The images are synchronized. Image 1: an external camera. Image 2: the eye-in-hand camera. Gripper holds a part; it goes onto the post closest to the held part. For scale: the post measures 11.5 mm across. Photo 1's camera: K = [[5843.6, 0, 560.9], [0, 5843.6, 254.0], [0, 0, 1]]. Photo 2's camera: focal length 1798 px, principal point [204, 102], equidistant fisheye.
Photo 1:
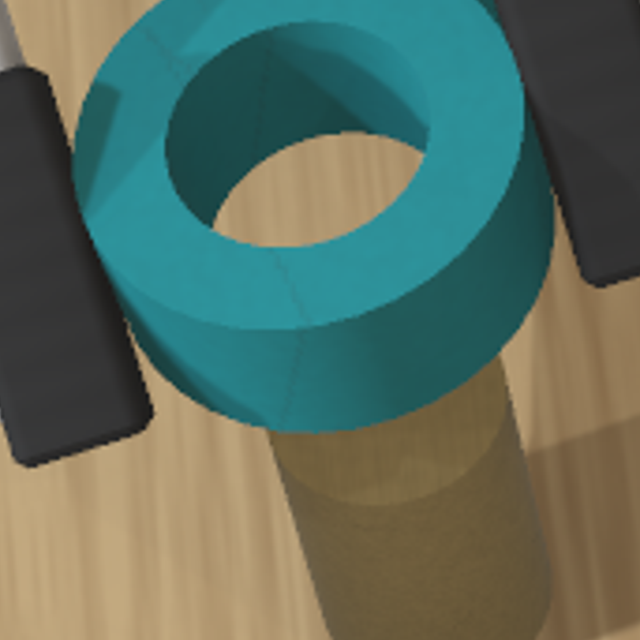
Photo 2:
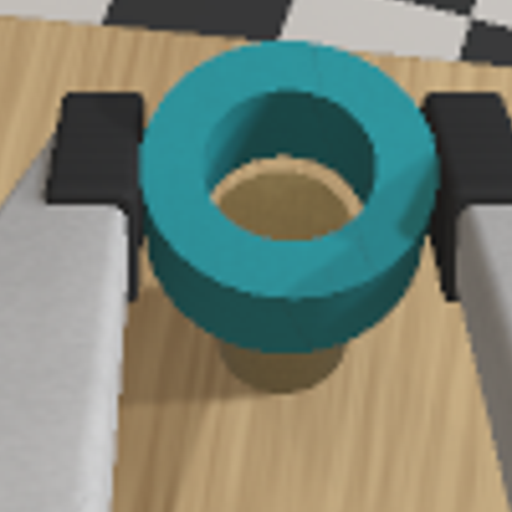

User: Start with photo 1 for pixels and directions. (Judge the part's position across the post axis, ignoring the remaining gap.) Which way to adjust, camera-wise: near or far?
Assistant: Near.
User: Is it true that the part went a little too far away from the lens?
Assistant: Yes
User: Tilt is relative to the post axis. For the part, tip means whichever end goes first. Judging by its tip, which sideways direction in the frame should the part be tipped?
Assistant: Left
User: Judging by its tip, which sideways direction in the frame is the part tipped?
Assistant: Right
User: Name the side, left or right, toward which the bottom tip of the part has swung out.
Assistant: right
